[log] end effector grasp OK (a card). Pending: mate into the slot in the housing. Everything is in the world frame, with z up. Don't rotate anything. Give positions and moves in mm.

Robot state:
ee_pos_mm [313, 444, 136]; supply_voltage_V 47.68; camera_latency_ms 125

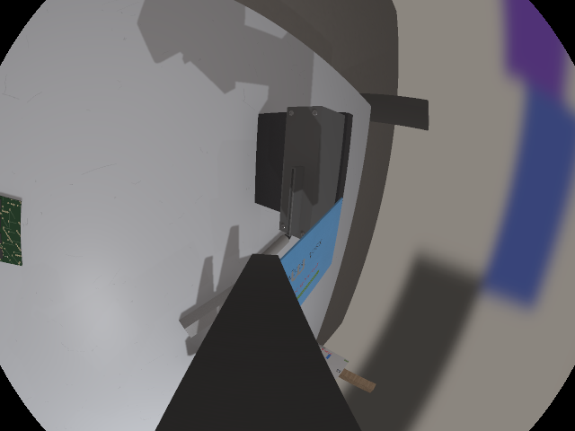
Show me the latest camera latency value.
125 ms
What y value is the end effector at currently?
444 mm
